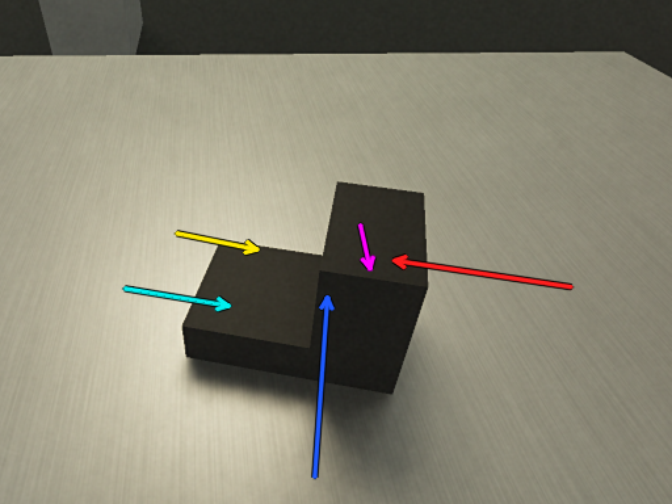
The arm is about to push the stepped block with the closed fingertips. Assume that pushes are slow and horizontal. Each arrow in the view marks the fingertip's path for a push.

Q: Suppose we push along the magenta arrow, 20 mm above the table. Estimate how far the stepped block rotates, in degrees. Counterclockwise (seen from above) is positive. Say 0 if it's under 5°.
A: -24
